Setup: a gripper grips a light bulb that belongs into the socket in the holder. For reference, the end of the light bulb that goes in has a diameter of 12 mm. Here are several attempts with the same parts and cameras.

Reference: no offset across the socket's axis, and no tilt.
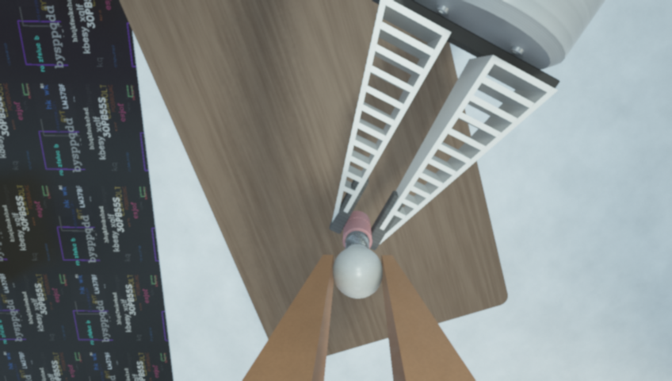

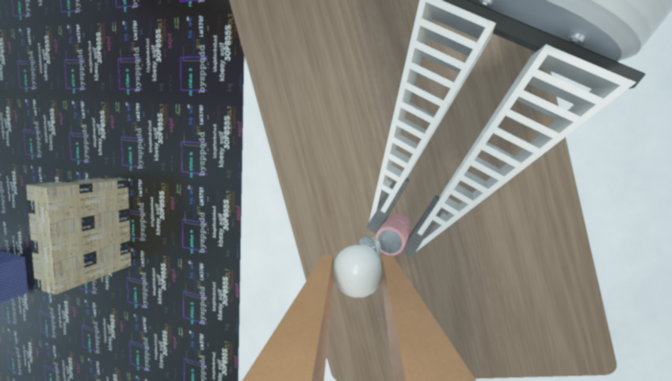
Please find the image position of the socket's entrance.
[389, 241]
